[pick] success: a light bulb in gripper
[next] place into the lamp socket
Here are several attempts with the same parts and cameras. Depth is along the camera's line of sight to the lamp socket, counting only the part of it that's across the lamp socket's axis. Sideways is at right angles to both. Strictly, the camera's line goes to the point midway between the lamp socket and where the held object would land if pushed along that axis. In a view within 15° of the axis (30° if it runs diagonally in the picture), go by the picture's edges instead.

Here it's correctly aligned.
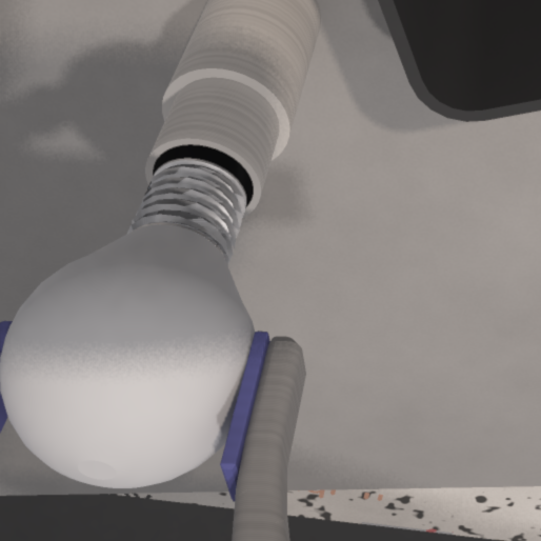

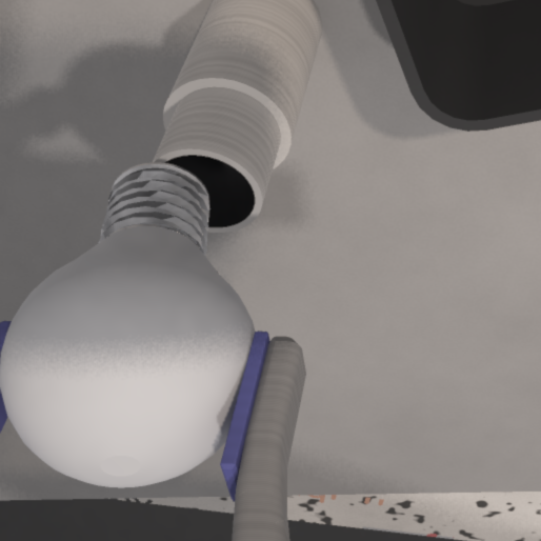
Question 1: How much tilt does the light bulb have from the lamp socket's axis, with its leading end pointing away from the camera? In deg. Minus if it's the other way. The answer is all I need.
6
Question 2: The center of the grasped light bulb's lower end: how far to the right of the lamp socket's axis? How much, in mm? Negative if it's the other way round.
-7
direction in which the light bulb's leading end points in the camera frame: [-0.18, -0.68, 0.71]

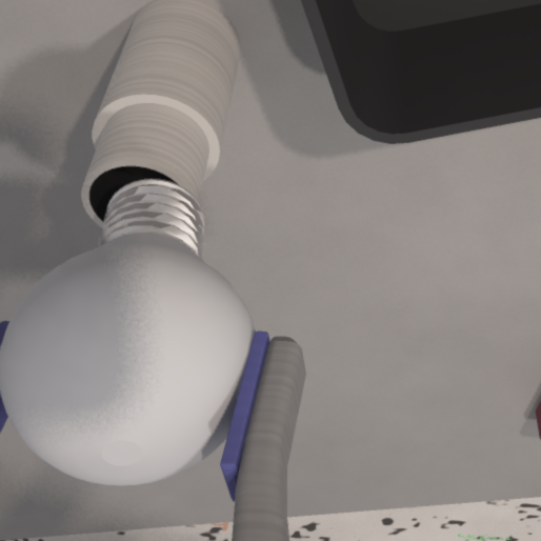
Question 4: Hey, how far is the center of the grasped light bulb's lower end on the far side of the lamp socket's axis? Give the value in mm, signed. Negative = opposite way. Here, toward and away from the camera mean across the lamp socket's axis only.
-4
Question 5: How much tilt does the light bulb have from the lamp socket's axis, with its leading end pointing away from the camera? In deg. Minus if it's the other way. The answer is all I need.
8
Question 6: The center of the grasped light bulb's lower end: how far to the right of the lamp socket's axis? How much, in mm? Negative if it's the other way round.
3
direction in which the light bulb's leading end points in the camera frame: [-0.23, -0.58, 0.78]

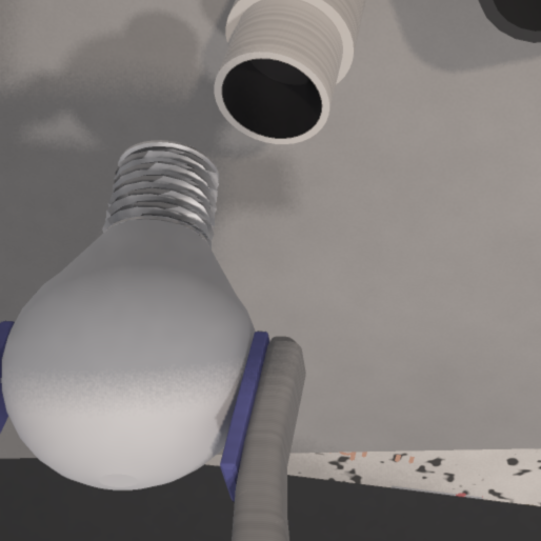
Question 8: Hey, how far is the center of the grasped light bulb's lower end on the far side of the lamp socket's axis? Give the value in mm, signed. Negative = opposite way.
12
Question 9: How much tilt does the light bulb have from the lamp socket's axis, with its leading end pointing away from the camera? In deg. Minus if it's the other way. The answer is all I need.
-6
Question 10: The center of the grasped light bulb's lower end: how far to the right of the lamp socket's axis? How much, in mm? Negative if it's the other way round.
-12
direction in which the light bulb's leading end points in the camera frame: [-0.09, -0.81, 0.57]

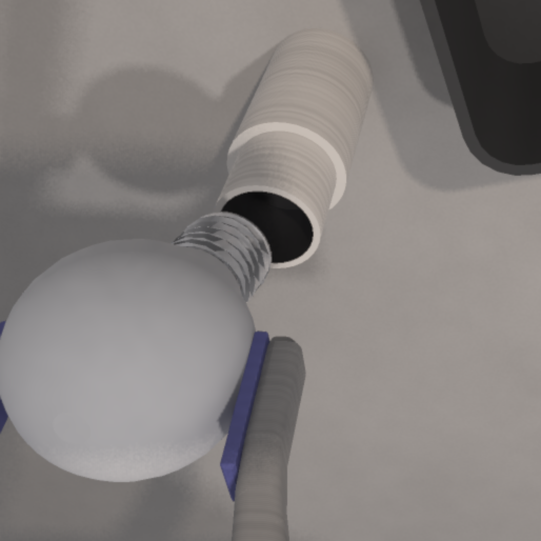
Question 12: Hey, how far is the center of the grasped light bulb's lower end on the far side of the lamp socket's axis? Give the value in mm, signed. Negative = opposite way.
4
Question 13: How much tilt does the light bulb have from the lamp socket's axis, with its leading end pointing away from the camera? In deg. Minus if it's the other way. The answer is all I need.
13
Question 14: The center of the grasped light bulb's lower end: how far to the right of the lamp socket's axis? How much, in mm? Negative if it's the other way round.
-5
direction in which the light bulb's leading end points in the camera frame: [0.08, -0.40, 0.91]

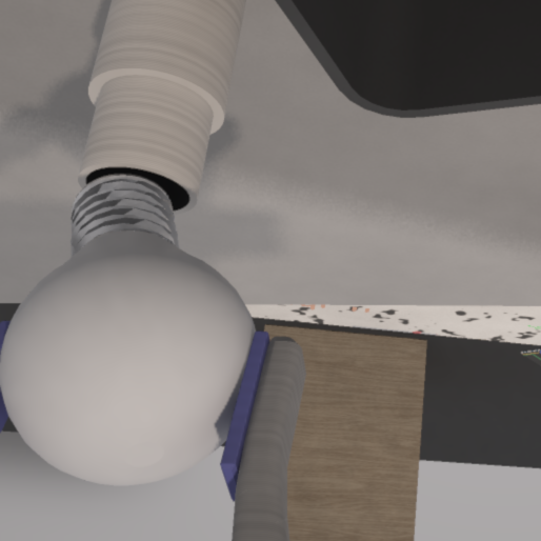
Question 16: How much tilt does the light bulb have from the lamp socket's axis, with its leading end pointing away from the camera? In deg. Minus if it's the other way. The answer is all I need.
31
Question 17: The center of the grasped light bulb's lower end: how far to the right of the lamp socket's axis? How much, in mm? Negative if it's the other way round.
-2
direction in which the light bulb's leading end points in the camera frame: [-0.36, -0.61, 0.71]

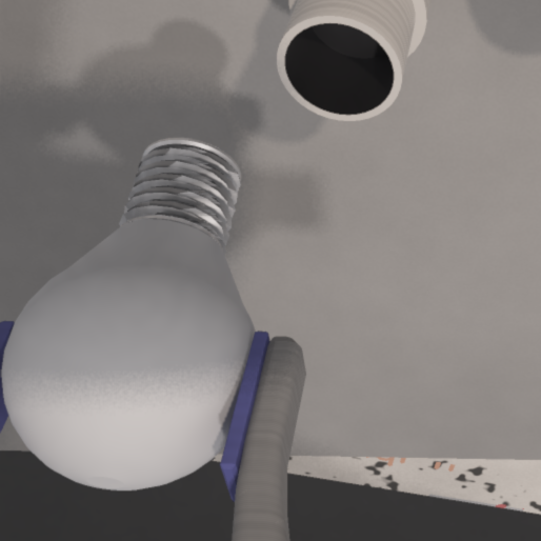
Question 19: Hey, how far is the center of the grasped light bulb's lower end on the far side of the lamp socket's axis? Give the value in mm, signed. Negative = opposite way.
27
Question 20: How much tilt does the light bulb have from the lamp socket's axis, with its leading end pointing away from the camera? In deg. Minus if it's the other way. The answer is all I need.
-9
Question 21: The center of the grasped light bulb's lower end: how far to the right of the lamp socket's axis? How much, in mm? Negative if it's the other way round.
-16
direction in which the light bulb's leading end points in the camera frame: [0.02, -0.83, 0.56]

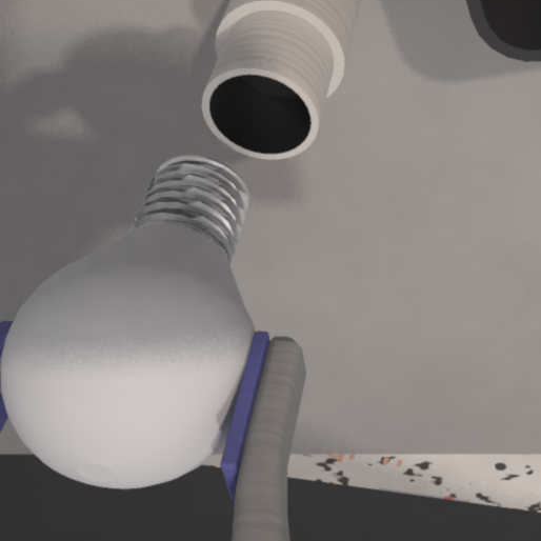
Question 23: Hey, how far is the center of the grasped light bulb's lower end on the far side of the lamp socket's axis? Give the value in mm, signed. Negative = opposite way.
13
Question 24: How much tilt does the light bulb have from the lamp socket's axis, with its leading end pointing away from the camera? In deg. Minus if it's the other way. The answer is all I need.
-1
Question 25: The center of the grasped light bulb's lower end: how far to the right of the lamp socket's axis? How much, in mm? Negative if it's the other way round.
-5
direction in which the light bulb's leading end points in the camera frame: [0.03, -0.73, 0.68]
